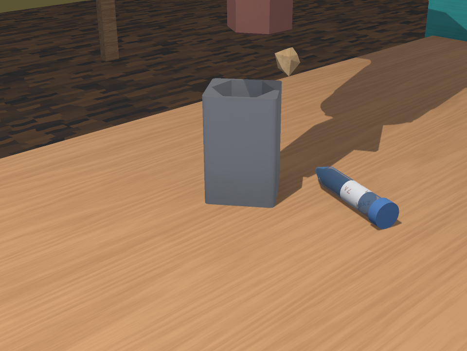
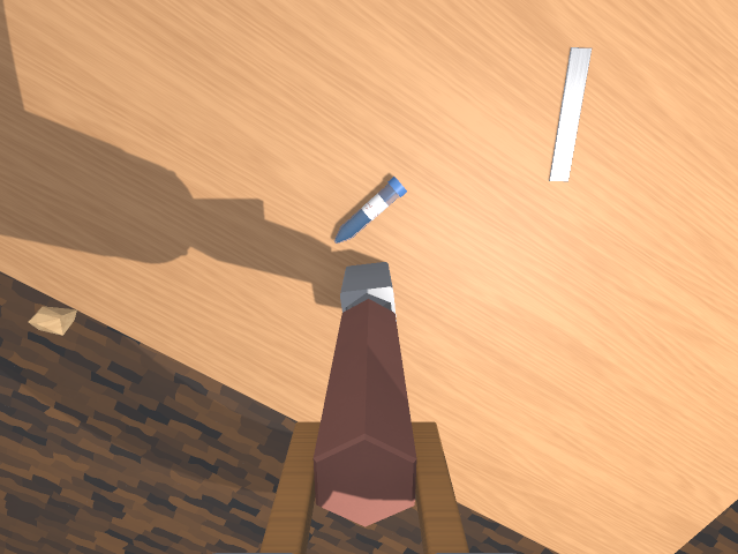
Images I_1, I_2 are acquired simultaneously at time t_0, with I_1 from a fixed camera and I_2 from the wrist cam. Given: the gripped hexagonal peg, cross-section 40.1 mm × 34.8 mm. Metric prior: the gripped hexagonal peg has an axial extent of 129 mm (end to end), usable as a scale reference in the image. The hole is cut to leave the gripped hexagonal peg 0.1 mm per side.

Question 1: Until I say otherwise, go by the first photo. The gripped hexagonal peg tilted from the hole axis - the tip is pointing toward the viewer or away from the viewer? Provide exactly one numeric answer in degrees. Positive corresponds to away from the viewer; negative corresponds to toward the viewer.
0
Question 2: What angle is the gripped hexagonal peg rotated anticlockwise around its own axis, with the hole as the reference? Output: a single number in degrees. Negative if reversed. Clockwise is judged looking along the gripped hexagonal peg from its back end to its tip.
-7
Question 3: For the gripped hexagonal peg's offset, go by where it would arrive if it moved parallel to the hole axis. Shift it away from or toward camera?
Away
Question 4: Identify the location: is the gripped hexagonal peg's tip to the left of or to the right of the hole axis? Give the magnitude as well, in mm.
9.7 mm right
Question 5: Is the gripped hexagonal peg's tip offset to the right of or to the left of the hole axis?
right
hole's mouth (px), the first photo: [243, 88]
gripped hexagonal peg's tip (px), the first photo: [259, 29]
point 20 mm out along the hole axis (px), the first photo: [243, 56]
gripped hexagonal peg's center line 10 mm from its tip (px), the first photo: [259, 12]
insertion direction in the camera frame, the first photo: [0.01, 0.91, 0.41]
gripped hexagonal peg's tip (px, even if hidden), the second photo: [368, 326]
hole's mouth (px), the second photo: [369, 317]
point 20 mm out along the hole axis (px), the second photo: [369, 328]
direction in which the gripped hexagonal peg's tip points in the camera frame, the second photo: [0.01, -0.30, 0.96]
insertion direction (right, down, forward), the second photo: [0.00, -0.30, 0.96]
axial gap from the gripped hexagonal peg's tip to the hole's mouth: 37.3 mm
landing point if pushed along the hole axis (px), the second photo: [368, 305]
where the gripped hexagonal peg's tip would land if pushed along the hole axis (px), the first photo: [258, 89]
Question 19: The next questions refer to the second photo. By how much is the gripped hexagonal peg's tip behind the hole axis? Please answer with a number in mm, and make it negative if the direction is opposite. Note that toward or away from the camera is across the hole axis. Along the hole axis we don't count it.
-9.8
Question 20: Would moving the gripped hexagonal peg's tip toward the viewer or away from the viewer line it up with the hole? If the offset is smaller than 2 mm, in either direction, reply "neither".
away
